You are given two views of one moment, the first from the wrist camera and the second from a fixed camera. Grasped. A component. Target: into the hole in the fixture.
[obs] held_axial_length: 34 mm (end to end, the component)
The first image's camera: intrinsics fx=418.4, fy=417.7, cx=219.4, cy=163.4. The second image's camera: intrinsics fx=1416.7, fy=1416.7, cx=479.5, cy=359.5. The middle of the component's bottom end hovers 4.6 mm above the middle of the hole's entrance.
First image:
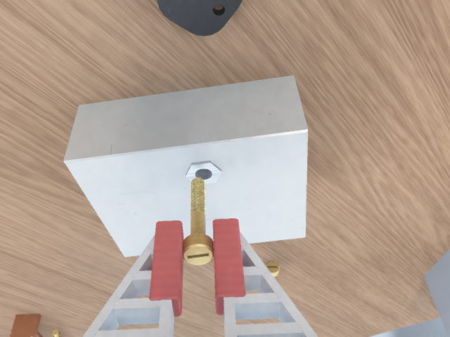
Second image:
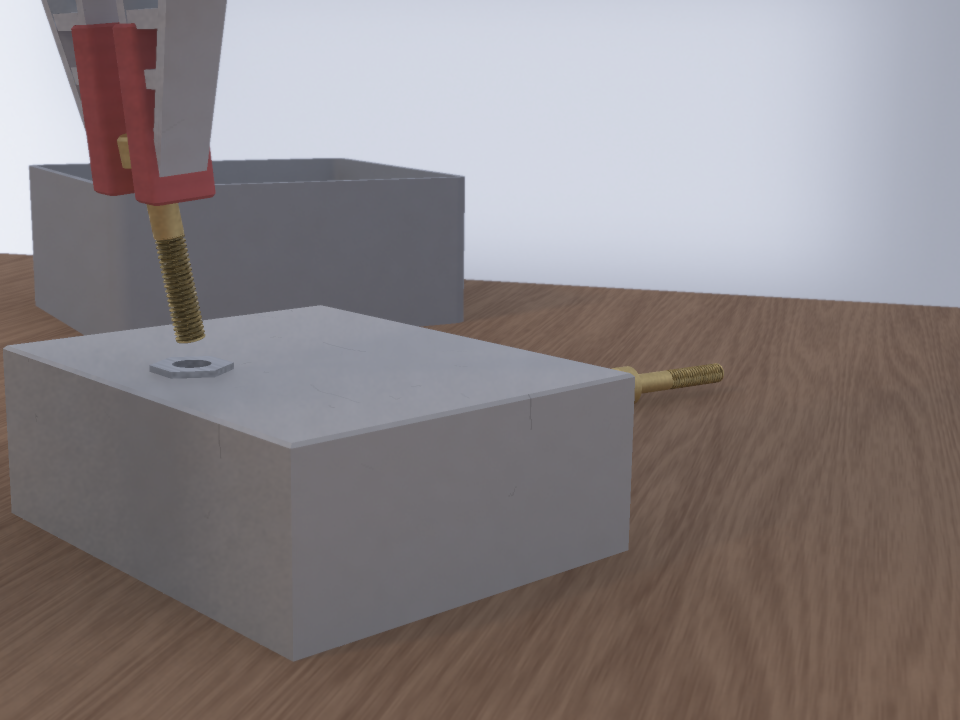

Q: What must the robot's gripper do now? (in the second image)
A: Tilt the component's back end 9.9 degrees to the right and 4.1 degrees away from the viewer, pivoting on its tip. Shift the component 2.3 mm away from the viewer. Then push it straight in.
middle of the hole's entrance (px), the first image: [203, 174]
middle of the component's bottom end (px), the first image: [197, 182]
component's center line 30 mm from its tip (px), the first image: [198, 245]
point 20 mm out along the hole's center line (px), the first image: [204, 219]
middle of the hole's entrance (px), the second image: [191, 363]
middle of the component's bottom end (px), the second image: [191, 339]
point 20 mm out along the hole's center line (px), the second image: [188, 242]
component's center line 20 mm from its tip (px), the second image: [165, 219]
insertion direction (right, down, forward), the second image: [-0.02, 0.98, 0.21]
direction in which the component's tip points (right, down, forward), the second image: [0.14, 0.94, 0.30]
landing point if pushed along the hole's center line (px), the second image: [191, 366]
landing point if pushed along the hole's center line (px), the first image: [197, 172]
